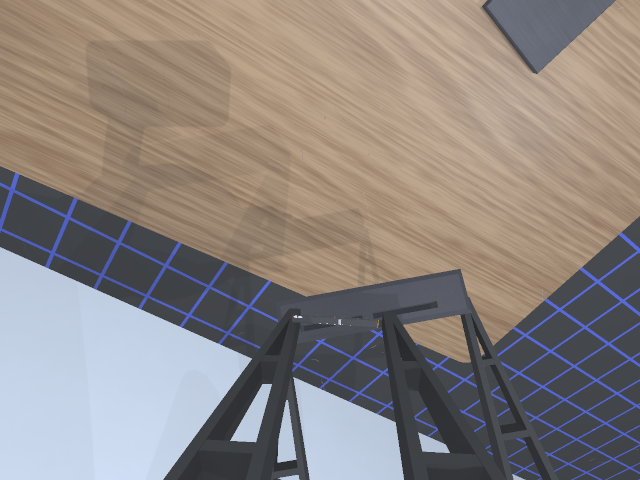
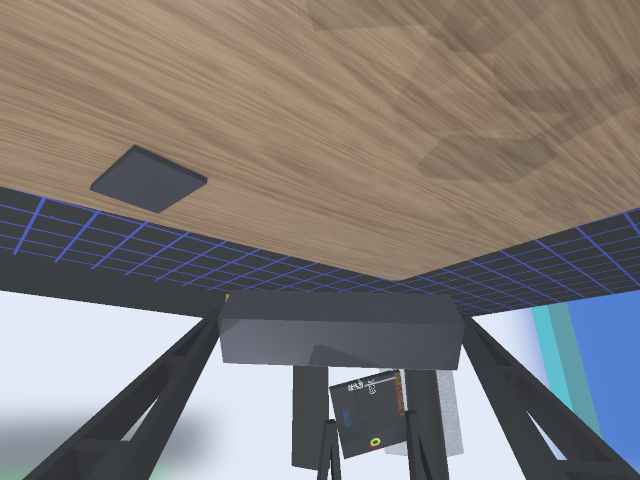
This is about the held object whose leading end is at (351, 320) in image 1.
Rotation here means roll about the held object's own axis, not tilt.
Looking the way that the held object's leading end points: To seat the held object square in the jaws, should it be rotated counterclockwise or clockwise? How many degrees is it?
Counterclockwise, 2°

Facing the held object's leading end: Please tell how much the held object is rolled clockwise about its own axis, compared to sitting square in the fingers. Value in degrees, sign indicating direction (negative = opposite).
-2
